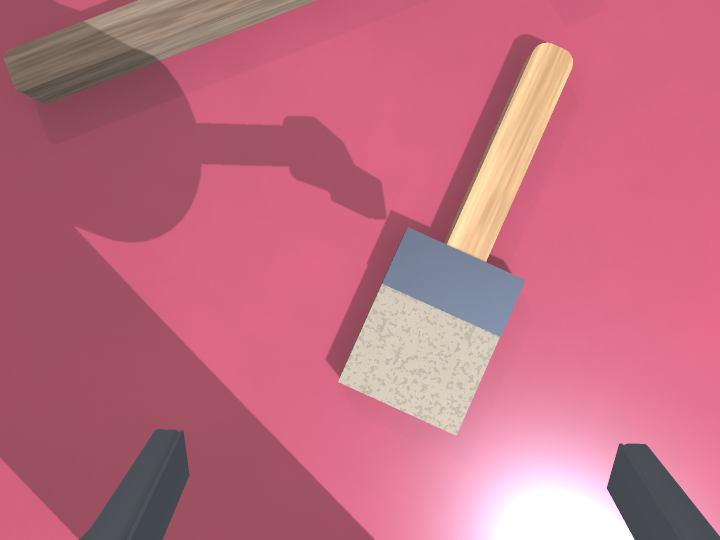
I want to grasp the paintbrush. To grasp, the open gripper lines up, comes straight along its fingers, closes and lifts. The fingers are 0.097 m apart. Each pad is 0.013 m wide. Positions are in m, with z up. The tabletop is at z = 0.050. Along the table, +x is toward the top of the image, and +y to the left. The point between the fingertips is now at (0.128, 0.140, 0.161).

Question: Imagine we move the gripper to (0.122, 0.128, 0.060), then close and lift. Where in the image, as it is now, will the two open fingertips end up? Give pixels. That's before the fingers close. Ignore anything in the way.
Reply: (296, 391) and (526, 398)

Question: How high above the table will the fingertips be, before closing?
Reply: 0.010 m

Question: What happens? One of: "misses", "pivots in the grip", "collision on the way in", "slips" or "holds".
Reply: slips

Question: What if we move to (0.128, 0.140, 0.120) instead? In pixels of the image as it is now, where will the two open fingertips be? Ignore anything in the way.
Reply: (231, 410) and (547, 419)
